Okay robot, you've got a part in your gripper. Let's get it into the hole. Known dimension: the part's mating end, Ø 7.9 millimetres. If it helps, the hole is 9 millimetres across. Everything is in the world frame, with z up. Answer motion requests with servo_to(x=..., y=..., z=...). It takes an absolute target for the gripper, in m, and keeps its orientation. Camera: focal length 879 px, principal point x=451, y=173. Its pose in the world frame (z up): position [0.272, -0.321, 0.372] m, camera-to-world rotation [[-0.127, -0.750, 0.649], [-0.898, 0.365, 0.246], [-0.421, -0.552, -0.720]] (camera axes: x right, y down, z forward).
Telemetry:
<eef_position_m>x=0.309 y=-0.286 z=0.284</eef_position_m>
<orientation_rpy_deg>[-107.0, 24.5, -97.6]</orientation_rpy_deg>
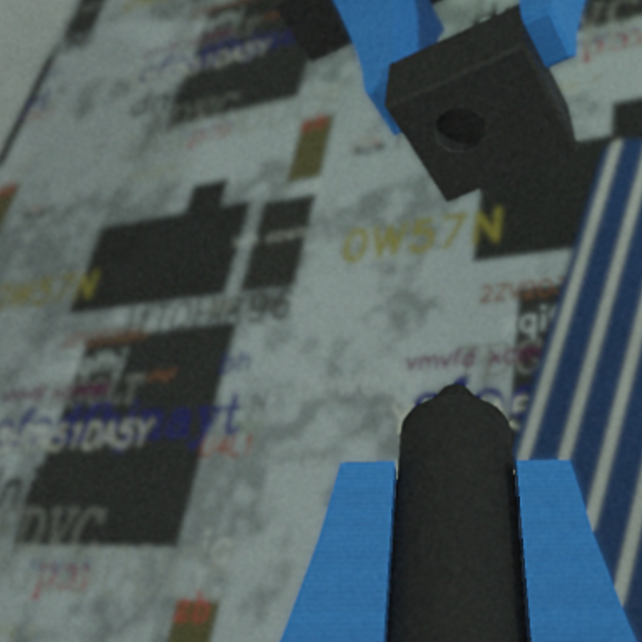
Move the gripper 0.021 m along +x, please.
servo_to(x=0.330, y=-0.286, z=0.284)
